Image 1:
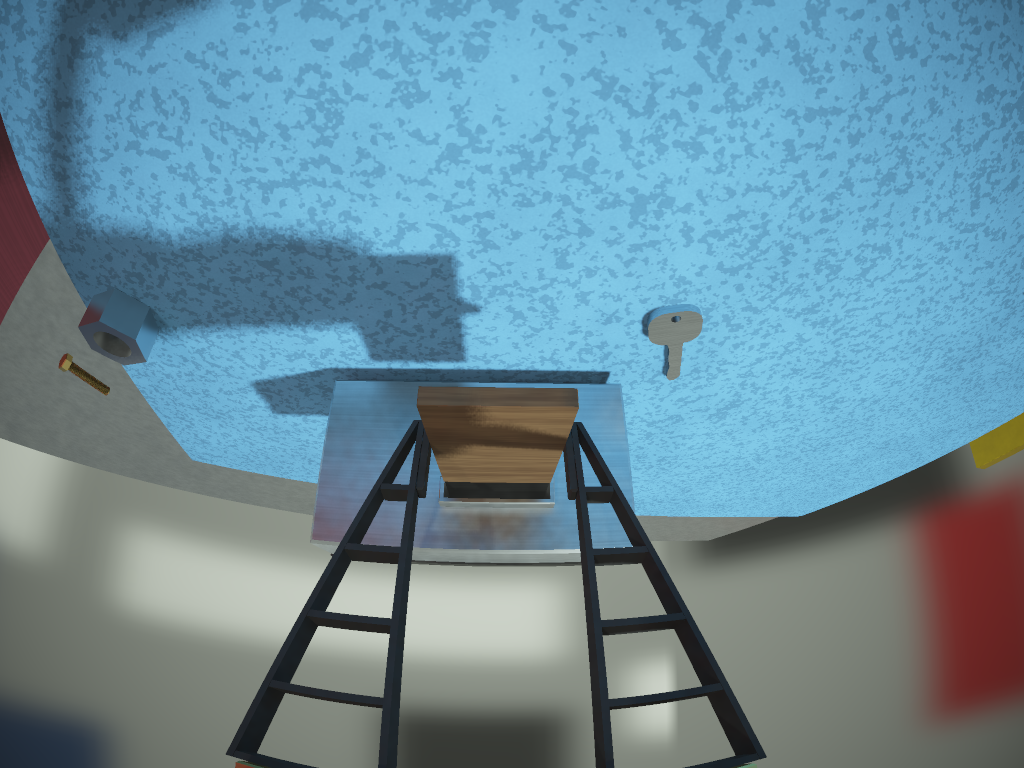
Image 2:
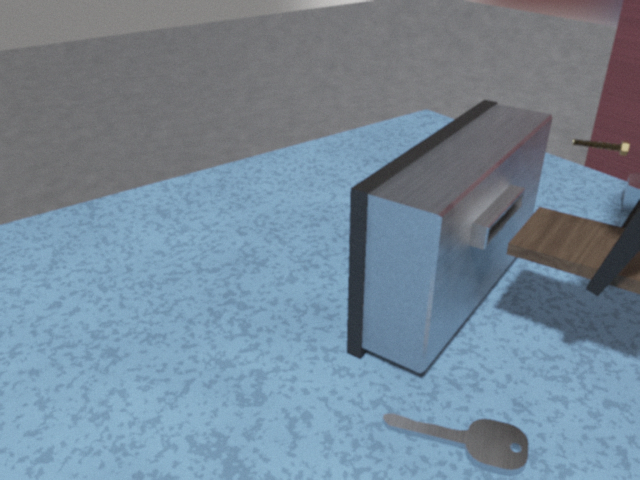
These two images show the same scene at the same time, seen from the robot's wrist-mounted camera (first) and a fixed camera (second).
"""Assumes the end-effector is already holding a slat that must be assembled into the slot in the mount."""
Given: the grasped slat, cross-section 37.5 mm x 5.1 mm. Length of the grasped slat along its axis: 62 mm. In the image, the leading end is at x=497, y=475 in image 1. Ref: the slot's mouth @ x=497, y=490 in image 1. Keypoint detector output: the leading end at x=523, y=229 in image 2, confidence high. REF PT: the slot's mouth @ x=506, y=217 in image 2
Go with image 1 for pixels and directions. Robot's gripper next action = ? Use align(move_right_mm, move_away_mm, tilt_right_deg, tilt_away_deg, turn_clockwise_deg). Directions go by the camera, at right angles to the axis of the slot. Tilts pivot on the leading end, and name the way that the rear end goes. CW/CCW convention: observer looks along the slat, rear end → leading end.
align(0.0, -3.0, 0, 1, 0)
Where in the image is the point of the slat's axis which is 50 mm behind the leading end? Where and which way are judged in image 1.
x=497, y=418
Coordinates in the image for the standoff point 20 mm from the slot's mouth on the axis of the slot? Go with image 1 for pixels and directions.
x=497, y=473
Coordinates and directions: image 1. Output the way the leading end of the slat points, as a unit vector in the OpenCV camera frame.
[-0.03, 0.47, 0.88]
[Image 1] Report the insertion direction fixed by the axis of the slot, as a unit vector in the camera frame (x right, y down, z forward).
[-0.03, 0.48, 0.87]
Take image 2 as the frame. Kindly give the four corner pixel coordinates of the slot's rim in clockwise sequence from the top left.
x=523, y=193, x=520, y=206, x=487, y=244, x=489, y=229
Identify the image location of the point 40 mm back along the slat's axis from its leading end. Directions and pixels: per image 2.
x=627, y=257
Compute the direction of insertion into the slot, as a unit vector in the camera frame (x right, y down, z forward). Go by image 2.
[-0.82, -0.29, 0.50]
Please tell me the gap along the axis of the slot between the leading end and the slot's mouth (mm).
7.9 mm
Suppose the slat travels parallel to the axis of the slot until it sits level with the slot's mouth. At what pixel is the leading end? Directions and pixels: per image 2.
x=504, y=223
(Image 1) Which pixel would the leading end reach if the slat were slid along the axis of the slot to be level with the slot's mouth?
x=497, y=482
